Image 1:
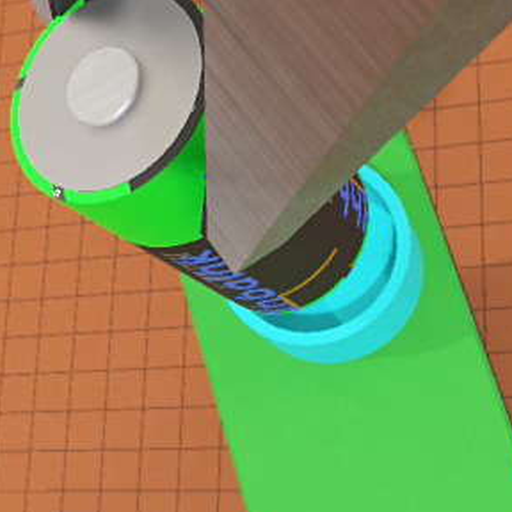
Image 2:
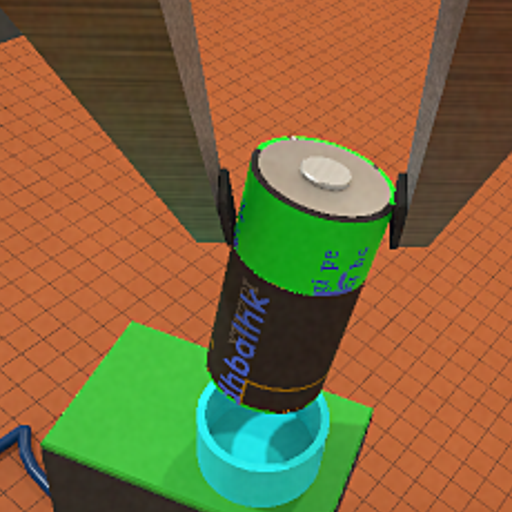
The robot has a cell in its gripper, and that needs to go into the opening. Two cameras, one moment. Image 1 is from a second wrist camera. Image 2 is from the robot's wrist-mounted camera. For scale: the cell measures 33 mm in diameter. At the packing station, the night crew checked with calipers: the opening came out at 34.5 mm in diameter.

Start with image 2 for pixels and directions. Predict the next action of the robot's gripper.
Tilt the cell's rear end 8.2 degrees to the left and 6.5 degrees nearer to the camera, pivoting on its tip. Move the cell 0.9 mm to the right and 1.2 mm nearer to the camera. Then push it straight in.
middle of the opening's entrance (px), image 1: (310, 248)
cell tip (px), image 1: (284, 227)
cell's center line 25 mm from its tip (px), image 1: (223, 180)
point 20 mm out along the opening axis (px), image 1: (286, 219)
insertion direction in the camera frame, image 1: [0.35, 0.18, 0.92]
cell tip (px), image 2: (265, 369)
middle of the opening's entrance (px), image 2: (263, 414)
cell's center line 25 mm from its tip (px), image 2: (286, 301)
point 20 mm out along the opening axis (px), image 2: (268, 372)
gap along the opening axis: 19.6 mm
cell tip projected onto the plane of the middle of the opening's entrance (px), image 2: (261, 410)
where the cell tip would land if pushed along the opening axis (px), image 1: (307, 255)
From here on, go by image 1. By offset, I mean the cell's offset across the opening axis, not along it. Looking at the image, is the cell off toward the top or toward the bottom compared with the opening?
It's off toward the bottom of the image.
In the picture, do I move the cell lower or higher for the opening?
Move it higher in the picture.
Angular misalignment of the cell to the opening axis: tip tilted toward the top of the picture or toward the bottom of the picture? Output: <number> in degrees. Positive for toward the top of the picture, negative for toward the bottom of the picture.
-3.3
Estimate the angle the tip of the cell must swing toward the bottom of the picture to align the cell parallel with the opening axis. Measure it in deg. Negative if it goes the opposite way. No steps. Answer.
-3.3
